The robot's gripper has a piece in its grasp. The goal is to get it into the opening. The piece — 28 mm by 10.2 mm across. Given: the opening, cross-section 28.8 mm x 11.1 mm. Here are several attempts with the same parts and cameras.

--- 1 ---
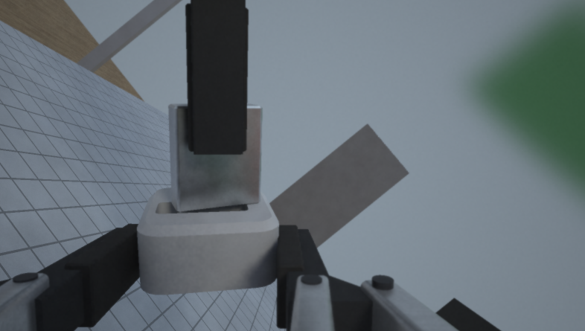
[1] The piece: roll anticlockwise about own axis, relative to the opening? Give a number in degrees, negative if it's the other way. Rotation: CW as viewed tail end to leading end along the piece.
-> 14
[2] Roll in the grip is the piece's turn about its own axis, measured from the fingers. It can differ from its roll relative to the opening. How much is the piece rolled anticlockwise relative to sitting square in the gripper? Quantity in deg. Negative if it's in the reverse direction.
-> 14
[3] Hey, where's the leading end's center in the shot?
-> (216, 203)
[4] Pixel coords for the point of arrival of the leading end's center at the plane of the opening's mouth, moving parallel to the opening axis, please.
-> (216, 204)

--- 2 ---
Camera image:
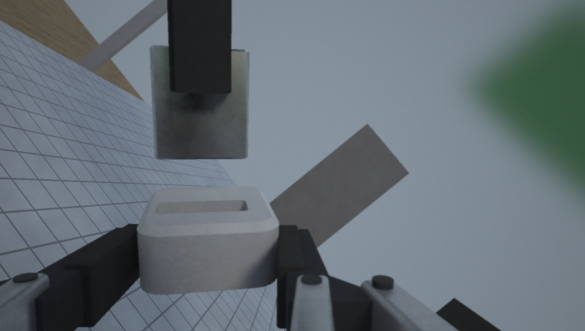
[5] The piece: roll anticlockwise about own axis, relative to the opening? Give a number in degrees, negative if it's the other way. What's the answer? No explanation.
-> 0
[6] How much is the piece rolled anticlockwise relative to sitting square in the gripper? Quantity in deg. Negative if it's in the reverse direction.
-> 0
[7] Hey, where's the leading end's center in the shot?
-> (202, 156)
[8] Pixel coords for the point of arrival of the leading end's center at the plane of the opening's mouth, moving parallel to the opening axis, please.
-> (202, 206)

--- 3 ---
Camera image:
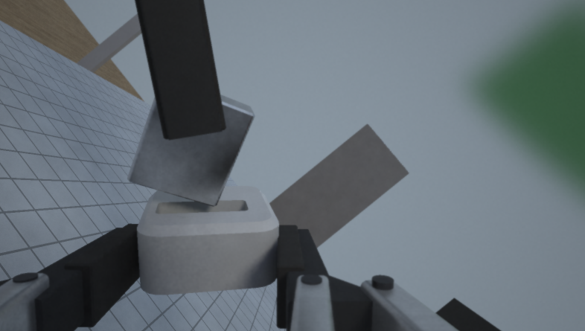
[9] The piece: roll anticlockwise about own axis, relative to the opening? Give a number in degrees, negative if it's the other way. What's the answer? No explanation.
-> 2
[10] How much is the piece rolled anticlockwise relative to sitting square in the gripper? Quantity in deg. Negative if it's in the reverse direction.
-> 4
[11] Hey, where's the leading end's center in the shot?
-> (173, 188)
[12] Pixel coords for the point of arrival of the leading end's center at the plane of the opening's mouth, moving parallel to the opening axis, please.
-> (174, 207)

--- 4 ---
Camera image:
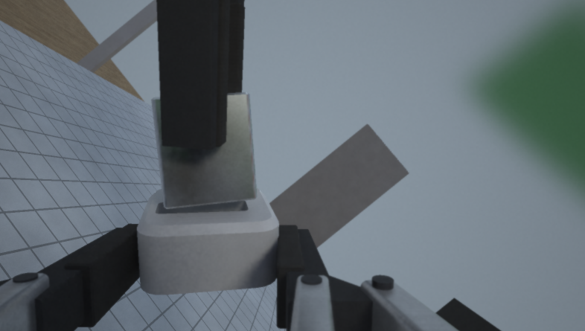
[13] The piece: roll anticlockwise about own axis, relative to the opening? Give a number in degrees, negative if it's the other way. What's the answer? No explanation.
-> 0
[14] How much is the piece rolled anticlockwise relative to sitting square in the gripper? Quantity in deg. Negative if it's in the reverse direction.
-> 17
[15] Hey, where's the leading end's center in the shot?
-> (211, 200)
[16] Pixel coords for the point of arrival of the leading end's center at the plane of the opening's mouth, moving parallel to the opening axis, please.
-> (211, 211)

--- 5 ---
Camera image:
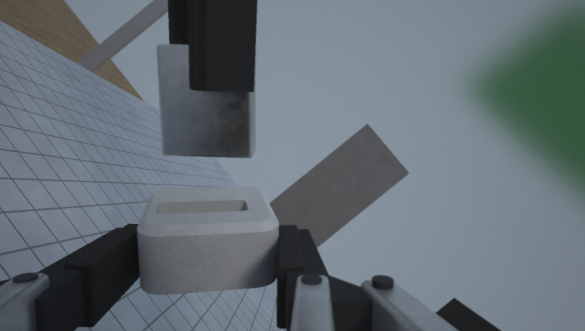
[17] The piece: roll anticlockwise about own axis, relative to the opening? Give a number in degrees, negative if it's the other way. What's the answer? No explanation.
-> -14
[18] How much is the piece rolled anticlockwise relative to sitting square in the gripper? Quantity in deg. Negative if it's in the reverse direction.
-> -29
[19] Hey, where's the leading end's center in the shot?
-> (210, 154)
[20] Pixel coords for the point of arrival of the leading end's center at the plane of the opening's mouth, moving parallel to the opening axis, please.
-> (210, 206)

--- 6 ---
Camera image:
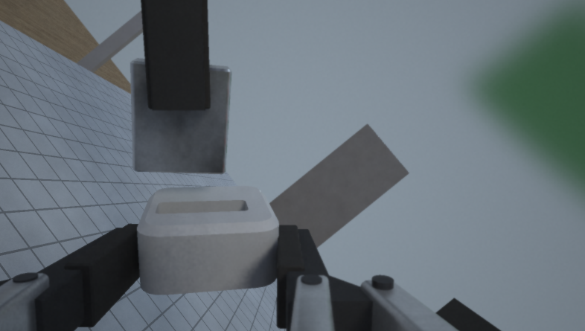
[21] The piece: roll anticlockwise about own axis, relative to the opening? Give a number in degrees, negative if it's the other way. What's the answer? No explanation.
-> 0
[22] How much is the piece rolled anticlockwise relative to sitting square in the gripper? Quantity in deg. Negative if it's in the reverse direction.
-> 0
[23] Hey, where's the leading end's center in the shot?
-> (180, 168)
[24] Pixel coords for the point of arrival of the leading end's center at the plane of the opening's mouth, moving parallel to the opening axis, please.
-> (181, 204)

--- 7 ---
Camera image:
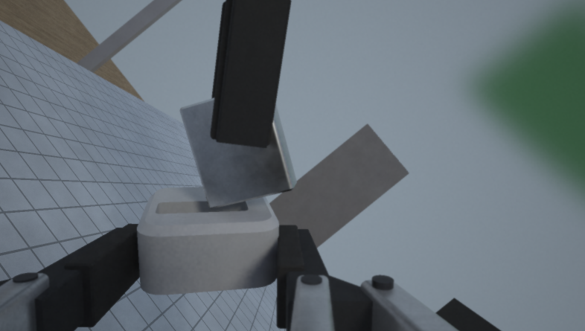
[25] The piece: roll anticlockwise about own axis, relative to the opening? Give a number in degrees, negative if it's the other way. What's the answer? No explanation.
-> -21
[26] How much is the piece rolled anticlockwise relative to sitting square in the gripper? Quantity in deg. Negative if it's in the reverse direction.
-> -19
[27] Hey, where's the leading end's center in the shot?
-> (253, 196)
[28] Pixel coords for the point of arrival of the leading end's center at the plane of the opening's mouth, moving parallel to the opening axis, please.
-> (253, 210)

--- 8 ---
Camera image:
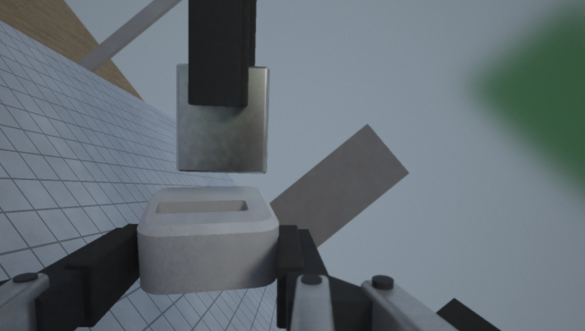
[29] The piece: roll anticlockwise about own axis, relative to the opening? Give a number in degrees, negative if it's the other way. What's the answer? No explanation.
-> -10
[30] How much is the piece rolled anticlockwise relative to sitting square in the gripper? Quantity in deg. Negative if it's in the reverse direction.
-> 3
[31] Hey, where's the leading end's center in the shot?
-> (223, 170)
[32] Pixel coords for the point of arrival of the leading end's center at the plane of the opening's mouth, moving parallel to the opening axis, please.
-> (223, 205)
